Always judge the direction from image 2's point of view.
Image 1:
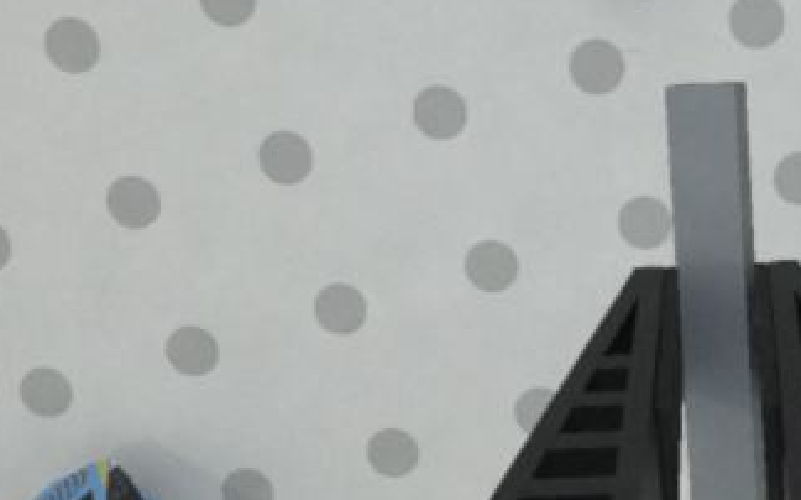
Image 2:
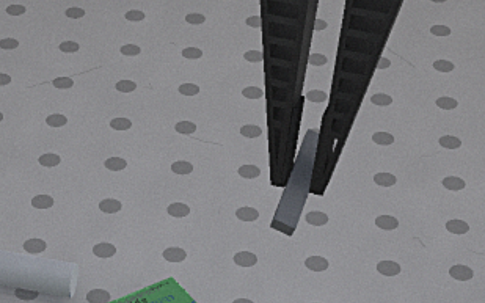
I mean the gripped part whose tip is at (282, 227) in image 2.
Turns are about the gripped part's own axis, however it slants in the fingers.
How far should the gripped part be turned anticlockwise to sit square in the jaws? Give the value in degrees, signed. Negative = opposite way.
17.8

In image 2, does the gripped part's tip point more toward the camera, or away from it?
toward
